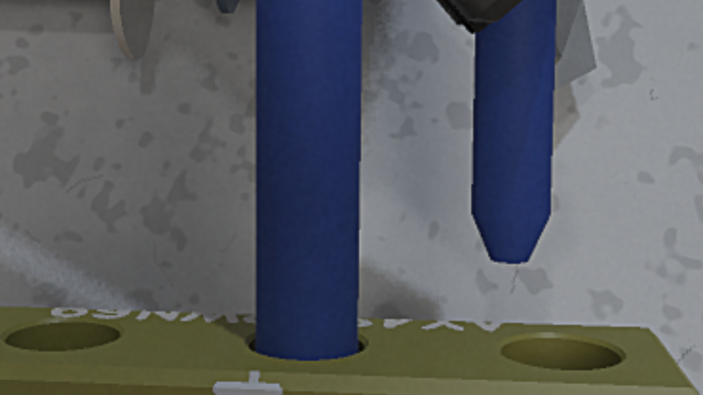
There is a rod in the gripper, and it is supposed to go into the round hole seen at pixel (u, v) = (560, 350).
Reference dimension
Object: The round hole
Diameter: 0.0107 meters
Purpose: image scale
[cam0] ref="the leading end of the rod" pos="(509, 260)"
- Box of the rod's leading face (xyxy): [490, 256, 528, 263]
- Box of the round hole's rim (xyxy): [500, 333, 621, 368]
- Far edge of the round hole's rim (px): (559, 334)
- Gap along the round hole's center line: 0.2 mm
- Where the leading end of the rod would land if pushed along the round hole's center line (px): (509, 262)
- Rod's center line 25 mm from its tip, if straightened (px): (515, 53)
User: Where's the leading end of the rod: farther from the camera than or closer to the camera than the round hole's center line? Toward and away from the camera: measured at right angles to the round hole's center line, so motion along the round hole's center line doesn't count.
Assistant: Farther
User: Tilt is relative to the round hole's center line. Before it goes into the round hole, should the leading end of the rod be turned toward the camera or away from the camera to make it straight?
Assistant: away
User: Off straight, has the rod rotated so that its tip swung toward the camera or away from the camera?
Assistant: Toward the camera
